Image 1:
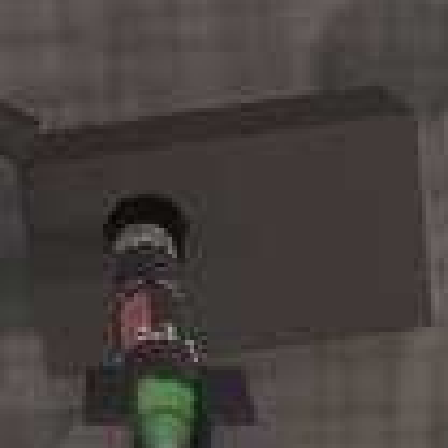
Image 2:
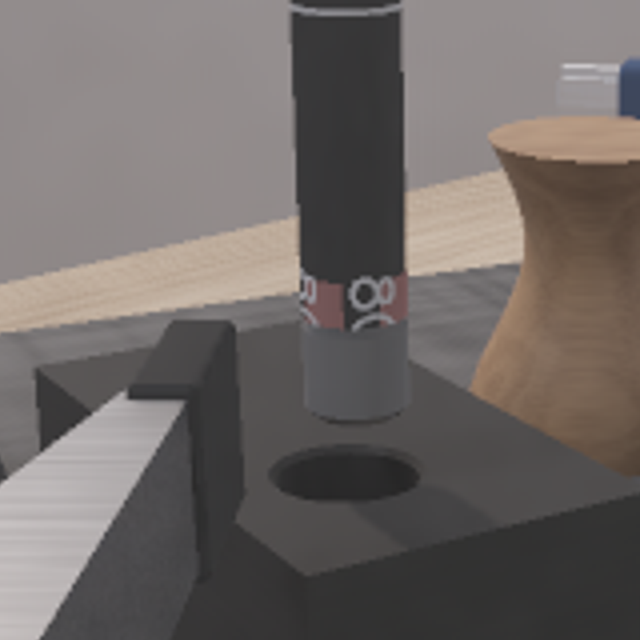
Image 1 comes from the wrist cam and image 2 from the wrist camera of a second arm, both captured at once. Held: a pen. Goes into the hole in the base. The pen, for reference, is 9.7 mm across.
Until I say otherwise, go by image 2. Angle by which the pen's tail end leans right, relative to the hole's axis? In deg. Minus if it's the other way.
0

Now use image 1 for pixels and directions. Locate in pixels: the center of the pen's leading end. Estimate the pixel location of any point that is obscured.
[143, 252]

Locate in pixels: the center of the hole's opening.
[144, 237]

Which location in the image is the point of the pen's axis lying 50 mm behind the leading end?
[153, 339]

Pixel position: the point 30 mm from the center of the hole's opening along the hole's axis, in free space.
[149, 284]

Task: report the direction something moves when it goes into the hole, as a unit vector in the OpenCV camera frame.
[0.00, -0.32, 0.95]

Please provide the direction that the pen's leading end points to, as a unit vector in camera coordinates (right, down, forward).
[0.00, -0.31, 0.95]

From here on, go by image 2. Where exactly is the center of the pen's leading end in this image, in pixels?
[357, 411]

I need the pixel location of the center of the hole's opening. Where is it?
[347, 472]

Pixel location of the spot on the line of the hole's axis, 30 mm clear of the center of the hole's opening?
[340, 160]

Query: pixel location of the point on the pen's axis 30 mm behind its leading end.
[348, 93]

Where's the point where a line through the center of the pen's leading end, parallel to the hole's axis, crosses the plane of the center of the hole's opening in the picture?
[358, 472]

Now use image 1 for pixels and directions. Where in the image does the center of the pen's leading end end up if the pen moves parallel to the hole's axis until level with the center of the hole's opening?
[142, 243]

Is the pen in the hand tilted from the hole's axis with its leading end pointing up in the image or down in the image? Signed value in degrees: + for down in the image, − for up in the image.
1
